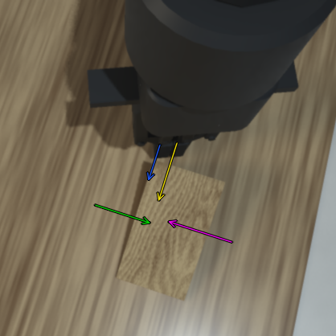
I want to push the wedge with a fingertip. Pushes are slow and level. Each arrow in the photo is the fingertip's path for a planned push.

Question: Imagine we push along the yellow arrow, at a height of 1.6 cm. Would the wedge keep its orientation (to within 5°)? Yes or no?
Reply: No
